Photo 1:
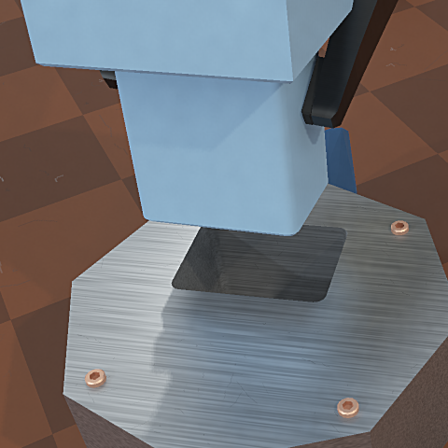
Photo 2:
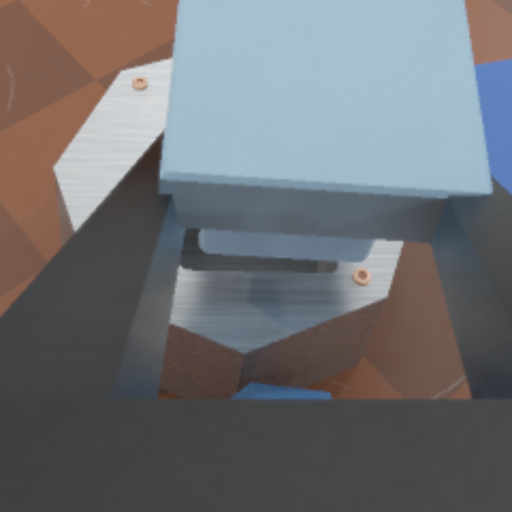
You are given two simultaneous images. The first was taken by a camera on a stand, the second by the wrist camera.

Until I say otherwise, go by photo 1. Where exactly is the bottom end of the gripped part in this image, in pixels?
[238, 202]
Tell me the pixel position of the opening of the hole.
[261, 257]
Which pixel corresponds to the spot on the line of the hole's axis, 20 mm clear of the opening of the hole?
[249, 197]
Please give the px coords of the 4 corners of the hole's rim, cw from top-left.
[205, 216], [349, 228], [323, 303], [168, 288]
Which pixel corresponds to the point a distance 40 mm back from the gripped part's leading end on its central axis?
[218, 52]
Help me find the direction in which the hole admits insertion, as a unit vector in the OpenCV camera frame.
[0.07, 0.75, 0.66]
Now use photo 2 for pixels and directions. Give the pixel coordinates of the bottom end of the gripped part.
[284, 204]
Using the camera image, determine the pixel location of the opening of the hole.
[257, 222]
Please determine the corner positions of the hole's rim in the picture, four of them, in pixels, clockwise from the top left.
[181, 174], [329, 179], [339, 273], [177, 270]
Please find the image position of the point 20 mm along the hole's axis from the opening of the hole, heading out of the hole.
[265, 177]
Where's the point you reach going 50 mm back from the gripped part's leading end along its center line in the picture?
[314, 96]
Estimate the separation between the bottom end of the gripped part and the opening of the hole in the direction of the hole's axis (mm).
14.6 mm
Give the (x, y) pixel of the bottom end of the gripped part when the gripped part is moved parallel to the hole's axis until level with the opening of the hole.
[277, 236]
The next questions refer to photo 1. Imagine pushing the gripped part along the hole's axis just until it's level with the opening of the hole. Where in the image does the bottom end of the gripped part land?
[247, 245]
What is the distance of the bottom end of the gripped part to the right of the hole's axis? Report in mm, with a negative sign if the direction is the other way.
-2.8
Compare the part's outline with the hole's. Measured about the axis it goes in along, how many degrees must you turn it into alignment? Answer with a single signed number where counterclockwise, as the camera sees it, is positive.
+2 degrees
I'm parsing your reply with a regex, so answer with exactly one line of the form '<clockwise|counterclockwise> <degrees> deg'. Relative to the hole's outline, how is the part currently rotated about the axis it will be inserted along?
clockwise 2 deg
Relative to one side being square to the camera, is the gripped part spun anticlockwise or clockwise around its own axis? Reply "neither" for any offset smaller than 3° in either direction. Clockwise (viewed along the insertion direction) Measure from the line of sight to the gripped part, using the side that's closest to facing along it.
Clockwise
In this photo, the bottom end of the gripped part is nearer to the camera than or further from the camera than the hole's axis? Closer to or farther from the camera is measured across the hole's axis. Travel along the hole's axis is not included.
Further
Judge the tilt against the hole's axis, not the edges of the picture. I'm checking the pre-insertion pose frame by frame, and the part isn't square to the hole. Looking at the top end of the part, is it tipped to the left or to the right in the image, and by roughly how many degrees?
To the right, about 4°
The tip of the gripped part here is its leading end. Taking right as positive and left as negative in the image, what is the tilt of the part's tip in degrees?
-4°
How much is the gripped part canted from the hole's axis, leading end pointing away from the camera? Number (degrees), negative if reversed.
-7
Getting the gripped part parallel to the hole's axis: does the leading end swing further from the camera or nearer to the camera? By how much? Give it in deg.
Further, 7°
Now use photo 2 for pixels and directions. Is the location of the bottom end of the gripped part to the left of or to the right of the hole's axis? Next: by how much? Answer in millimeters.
Right, 5.8 mm
